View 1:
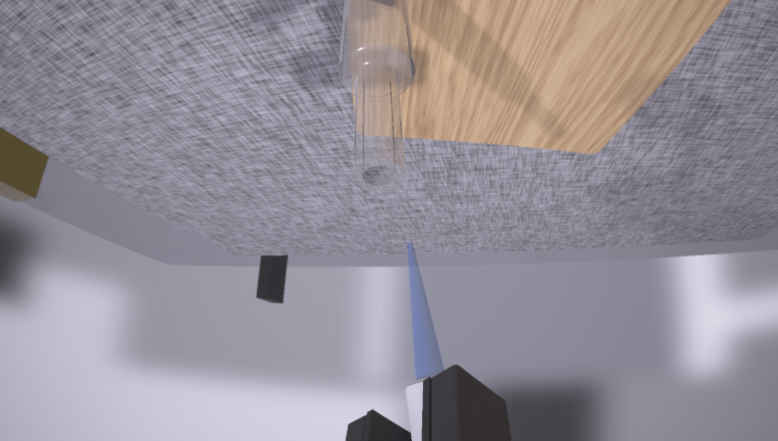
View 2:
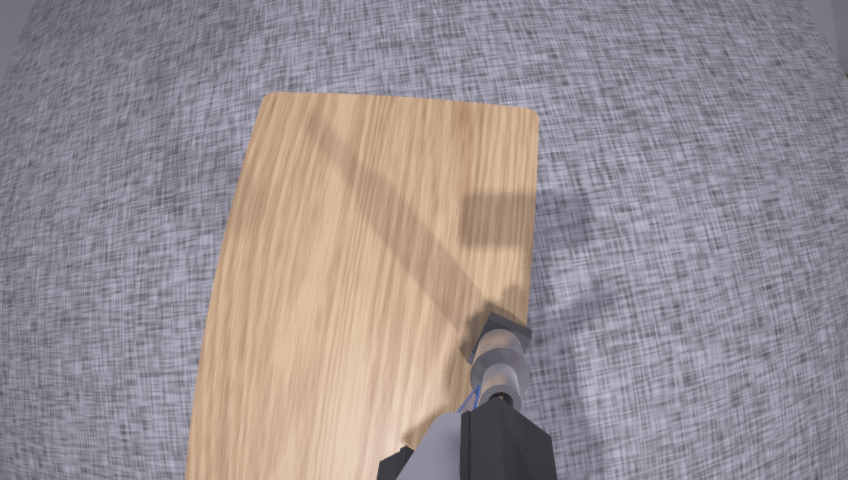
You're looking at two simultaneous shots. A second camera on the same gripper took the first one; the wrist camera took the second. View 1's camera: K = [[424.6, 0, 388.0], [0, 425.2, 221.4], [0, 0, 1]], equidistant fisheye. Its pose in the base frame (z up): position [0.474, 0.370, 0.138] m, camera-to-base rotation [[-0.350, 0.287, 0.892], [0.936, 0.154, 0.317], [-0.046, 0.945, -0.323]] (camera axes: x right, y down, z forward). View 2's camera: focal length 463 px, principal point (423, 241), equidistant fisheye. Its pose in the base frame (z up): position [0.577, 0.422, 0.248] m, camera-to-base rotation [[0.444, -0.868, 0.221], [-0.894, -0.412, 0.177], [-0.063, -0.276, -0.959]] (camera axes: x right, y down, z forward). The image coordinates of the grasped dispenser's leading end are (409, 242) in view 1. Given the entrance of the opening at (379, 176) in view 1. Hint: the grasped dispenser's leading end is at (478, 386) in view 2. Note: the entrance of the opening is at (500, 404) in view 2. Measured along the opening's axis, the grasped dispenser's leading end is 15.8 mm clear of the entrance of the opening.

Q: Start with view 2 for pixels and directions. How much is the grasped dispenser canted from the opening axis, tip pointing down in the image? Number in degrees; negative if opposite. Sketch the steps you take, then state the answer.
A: Tip at (478, 386)
50 mm back along its center line: (446, 457)
If it were straight, that would be at (466, 443)
The difference has a component of 14.9 px down in the image
At about 4.51 px/mm, that's 14.9 / 4.51 = 3.3 mm
Its rear end leans asin(3.3 / 50) = 4° that way, so its tip points up in the image
Answer: -4

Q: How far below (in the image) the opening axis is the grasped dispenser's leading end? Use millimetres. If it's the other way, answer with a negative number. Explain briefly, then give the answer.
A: Tip at (478, 386), opening at (500, 404)
Gap along the axis ≈ 15.8 mm
Pushed straight in, it lands at (480, 376)
Its miss has a component of 28.5 px up in the image
Scale that way ≈ 2.83 px/mm
Offset = 28.5 / 2.83 = 10.1 mm
Answer: -10.1

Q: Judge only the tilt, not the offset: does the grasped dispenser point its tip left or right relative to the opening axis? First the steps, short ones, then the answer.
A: Tip at (478, 386)
50 mm back along its center line: (446, 457)
If it were straight, that would be at (466, 443)
The difference has a component of 20.2 px left
At about 4.99 px/mm, that's 20.2 / 4.99 = 4.0 mm
Its rear end leans asin(4.0 / 50) = 5° that way, so its tip points right
Answer: right
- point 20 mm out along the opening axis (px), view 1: (381, 241)
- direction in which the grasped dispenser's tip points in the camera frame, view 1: [-0.11, -0.82, 0.57]
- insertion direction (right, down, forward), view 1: [-0.03, -0.86, 0.51]
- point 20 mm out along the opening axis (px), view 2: (500, 422)
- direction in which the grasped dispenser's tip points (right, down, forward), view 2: [0.24, 0.01, 0.97]
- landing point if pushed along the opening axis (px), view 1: (406, 195)

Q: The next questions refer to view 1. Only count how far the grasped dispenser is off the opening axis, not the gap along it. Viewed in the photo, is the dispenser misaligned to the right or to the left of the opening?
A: Right

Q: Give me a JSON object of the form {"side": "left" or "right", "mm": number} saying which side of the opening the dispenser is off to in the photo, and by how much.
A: {"side": "right", "mm": 7.5}
